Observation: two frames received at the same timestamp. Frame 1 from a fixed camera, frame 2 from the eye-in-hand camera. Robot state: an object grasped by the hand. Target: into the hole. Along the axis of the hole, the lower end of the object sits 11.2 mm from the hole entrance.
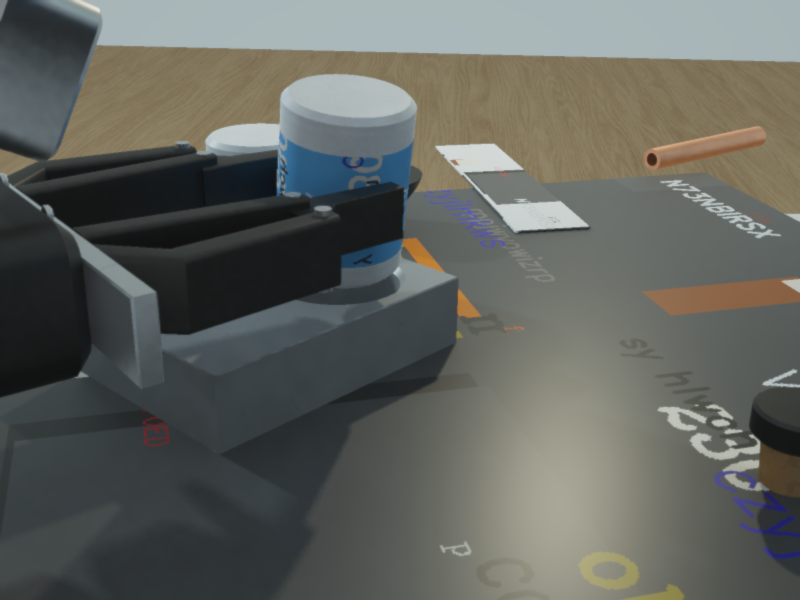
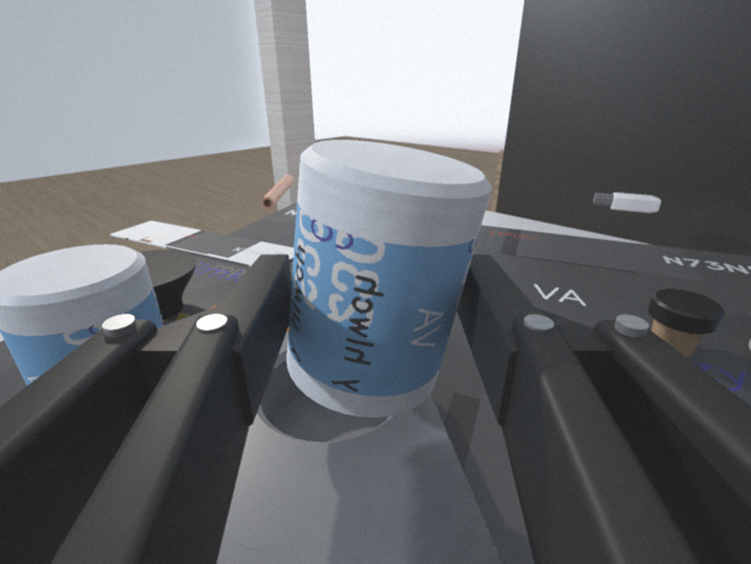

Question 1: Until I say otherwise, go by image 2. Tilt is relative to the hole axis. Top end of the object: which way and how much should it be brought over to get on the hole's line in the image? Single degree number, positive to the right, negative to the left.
-8.9°
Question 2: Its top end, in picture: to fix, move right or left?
left
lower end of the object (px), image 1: (337,259)
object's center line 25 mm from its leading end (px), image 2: (375,287)
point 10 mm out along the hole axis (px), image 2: (329,354)
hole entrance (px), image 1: (338,278)
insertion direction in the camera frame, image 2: [0.00, 0.89, 0.45]
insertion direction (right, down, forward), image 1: [-0.01, 0.92, 0.39]
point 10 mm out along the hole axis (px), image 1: (338,250)
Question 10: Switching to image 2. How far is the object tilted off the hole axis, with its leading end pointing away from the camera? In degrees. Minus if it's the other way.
+1.6
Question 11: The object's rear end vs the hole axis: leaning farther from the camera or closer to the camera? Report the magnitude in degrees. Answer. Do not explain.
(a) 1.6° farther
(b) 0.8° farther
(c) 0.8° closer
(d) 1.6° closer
d
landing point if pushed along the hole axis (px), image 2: (362,397)
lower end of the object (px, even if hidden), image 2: (361,366)
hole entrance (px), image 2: (331,381)
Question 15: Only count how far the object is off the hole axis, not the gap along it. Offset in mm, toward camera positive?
8 mm
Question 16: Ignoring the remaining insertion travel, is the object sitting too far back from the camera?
No.
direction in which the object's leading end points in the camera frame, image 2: [-0.15, 0.88, 0.45]
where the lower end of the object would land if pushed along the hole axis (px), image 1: (337,291)
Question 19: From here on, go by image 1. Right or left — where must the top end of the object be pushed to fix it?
It must be pushed to the left.
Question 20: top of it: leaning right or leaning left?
right
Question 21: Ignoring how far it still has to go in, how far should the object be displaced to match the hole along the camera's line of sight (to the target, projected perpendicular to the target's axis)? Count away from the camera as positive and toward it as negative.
+12 mm
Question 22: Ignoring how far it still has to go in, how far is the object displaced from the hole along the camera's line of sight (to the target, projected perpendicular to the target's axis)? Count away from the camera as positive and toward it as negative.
-12 mm
